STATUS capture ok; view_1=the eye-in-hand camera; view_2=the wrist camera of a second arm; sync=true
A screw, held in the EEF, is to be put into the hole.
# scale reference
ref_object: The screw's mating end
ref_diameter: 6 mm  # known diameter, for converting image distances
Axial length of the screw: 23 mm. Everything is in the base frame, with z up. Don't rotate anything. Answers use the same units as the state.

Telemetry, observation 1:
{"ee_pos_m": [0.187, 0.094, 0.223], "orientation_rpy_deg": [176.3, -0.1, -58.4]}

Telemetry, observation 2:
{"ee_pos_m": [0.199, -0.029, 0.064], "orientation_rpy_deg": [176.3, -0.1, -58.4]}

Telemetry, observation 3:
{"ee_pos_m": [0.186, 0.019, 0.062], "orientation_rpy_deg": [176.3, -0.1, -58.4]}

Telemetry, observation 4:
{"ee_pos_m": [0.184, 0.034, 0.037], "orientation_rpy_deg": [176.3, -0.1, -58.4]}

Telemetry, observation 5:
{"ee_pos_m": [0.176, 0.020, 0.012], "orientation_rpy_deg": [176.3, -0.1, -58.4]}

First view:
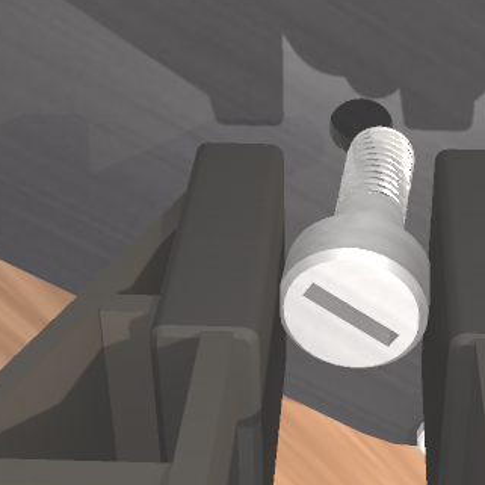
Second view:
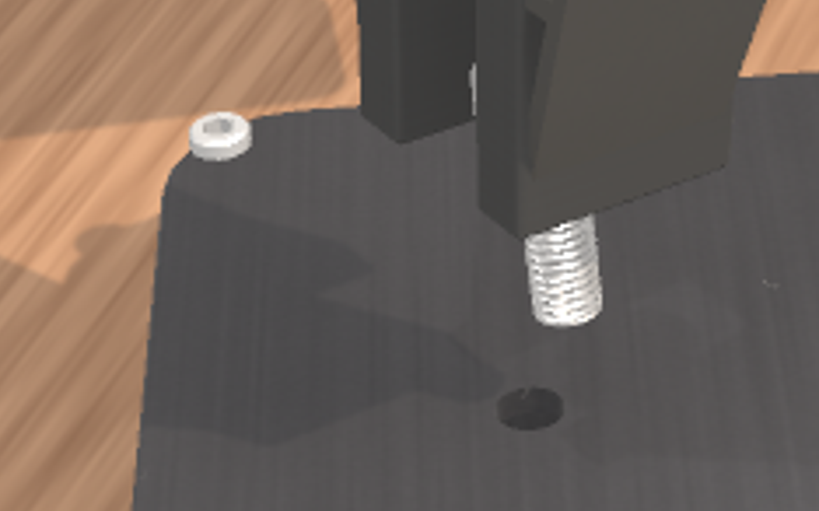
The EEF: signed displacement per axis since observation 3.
[-0.010, 0.001, -0.050]

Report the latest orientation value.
[176.3, -0.1, -58.4]

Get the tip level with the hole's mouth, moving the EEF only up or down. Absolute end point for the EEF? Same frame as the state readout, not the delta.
[0.176, 0.020, 0.002]
